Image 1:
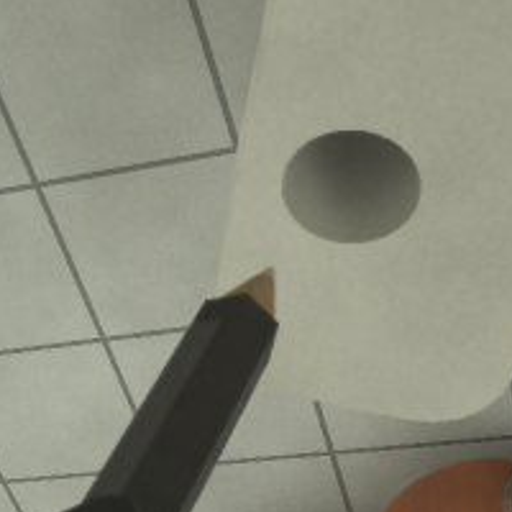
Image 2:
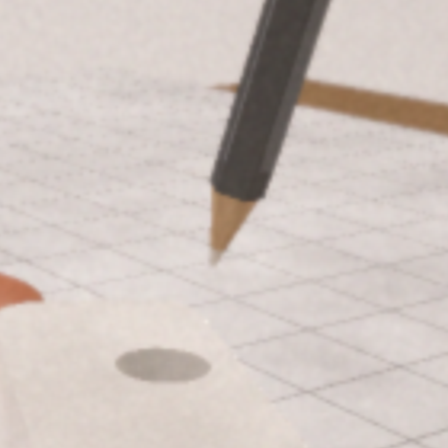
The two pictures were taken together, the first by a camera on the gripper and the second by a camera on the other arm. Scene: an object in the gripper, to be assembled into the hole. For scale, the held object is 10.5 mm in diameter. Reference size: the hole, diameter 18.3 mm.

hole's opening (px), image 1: (350, 188)
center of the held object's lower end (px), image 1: (271, 270)
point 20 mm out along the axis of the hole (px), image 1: (335, 287)
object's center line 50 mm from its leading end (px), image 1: (142, 498)
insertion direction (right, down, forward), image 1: [0.22, -0.77, 0.60]
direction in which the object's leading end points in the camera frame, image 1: [0.37, -0.60, 0.71]
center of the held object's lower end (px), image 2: (212, 266)
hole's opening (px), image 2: (162, 364)
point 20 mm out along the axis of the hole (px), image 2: (168, 264)
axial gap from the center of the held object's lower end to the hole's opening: 19 mm
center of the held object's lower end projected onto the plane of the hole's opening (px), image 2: (205, 363)
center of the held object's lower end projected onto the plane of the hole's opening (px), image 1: (289, 175)
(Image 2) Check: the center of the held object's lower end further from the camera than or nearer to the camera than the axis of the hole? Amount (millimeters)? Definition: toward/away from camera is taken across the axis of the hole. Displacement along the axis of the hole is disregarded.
further, 2 mm
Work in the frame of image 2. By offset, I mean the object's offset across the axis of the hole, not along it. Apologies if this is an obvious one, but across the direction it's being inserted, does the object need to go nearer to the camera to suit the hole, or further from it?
nearer
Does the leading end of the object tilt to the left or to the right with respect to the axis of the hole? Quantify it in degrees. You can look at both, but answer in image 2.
left, 12°
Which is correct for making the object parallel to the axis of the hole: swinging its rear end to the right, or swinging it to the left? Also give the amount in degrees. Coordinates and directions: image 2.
left, 12°
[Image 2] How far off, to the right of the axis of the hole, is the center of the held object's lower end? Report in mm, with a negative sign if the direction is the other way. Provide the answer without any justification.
8
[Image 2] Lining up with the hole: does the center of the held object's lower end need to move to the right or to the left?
left
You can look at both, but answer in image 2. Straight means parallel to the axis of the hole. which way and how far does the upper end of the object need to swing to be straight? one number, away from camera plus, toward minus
+7°
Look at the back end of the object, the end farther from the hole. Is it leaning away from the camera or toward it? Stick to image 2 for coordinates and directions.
Toward it
